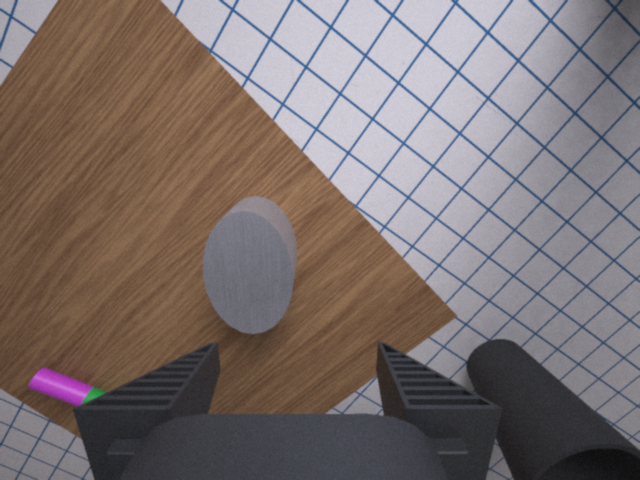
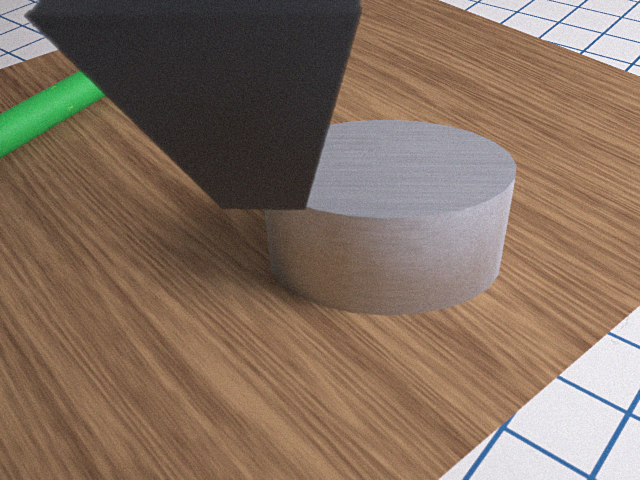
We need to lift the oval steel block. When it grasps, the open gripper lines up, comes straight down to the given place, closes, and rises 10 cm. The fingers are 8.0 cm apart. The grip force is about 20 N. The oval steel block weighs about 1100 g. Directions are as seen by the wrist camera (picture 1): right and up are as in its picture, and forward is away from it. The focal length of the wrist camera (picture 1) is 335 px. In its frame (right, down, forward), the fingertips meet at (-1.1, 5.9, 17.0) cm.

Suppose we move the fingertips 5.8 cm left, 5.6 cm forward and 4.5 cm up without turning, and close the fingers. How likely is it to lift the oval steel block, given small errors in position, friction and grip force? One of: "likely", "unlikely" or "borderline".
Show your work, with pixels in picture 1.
Open fingertips: (157, 260) and (276, 260)
Their height above the table: 1.3 cm
Way in: a finger hits the oval steel block at (270, 265).
Answer: unlikely

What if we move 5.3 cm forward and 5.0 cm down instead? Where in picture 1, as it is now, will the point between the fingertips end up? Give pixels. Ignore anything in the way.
(303, 403)

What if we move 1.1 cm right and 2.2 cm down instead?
(320, 400)

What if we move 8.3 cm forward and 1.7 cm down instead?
(305, 340)

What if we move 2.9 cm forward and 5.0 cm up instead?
(301, 255)
